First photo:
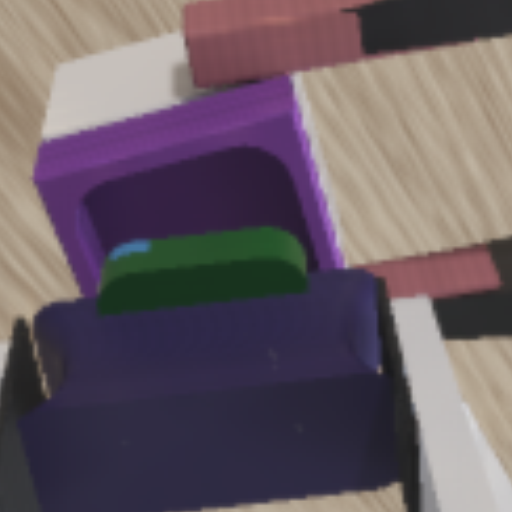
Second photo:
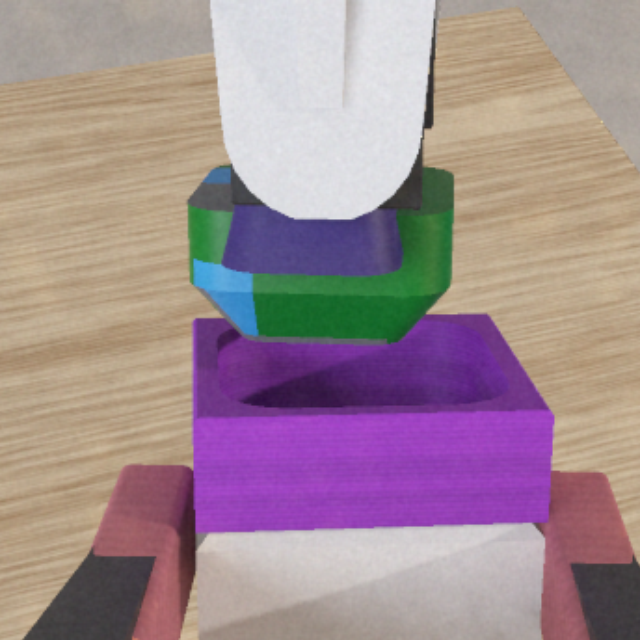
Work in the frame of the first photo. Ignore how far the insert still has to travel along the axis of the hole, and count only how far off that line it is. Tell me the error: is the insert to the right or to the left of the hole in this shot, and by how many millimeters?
To the right, 1 millimeter

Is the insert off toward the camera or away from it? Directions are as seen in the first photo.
away

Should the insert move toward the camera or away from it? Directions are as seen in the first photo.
toward

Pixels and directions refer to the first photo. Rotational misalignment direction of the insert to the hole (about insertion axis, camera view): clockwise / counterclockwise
clockwise
